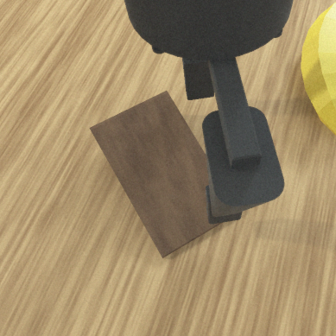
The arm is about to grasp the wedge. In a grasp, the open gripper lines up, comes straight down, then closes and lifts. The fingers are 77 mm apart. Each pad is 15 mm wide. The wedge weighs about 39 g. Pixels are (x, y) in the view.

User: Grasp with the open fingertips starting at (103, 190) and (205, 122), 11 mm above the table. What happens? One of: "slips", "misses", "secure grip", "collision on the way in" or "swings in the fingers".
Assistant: secure grip
